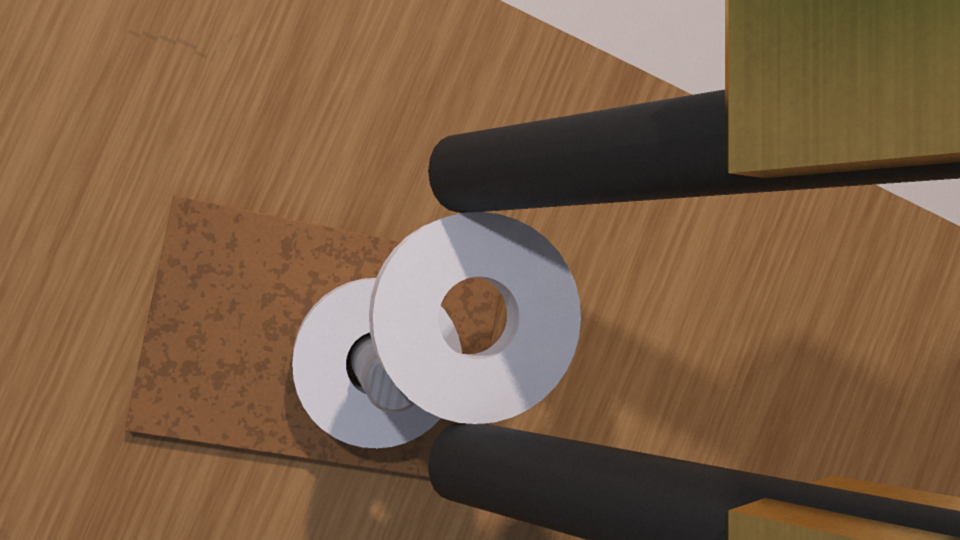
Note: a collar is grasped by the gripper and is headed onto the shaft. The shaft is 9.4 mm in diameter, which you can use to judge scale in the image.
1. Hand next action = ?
Shift the collar 11 mm left and 11 mm down in the image. Then push it straight on.
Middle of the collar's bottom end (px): (469,315)
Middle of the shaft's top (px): (395,383)
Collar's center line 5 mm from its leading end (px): (475,316)
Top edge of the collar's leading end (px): (468,215)
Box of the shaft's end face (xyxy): [369, 357, 420, 409]
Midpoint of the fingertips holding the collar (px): (456,316)
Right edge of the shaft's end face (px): (420,382)
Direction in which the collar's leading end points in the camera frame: [-0.20, 0.00, 0.98]
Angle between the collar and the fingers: 31°
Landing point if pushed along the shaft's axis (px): (466,314)
